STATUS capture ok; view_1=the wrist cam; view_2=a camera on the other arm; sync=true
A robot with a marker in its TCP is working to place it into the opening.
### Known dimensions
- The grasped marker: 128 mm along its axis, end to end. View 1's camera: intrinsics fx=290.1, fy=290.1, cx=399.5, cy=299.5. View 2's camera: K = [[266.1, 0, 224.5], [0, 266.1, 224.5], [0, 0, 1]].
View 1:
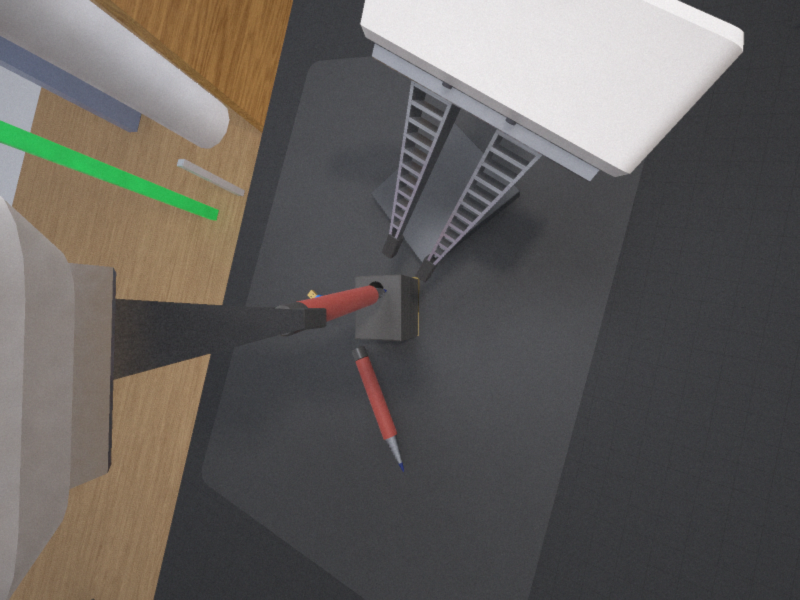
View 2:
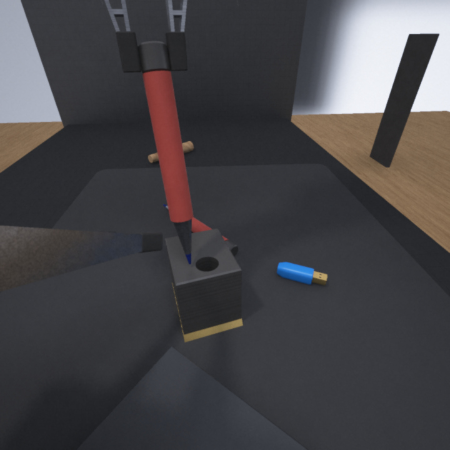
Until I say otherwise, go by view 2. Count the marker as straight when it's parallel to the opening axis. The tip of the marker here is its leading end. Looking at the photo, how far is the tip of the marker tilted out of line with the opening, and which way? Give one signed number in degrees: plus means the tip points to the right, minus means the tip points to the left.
3°
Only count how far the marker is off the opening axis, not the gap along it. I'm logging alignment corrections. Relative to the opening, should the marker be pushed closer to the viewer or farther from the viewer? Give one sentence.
It should be pushed farther from the viewer.
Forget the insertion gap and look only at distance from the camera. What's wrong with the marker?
Too close to the camera.
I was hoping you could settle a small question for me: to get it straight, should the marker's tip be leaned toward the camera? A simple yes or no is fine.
No
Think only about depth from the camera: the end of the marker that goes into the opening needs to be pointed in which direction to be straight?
Away from the camera
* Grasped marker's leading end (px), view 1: (386, 290)
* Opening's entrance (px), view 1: (375, 290)
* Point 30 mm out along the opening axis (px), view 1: (358, 288)
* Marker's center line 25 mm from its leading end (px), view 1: (374, 293)
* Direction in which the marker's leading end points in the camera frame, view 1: [0.33, -0.14, 0.93]
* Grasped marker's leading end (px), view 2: (190, 263)
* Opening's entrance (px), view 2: (207, 263)
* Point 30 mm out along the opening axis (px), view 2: (204, 227)
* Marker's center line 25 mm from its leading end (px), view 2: (184, 230)
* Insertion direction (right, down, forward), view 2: [0.03, 0.86, 0.51]
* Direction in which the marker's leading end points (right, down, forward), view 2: [0.10, 0.92, 0.38]
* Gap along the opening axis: 0.003 m
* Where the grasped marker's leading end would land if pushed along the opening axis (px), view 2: (190, 267)
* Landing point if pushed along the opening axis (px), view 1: (387, 290)
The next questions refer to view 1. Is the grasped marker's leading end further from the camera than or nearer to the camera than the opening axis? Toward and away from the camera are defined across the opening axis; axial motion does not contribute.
Nearer
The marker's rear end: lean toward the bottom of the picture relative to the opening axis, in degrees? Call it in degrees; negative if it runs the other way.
9
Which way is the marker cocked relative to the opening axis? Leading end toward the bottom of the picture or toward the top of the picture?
Up
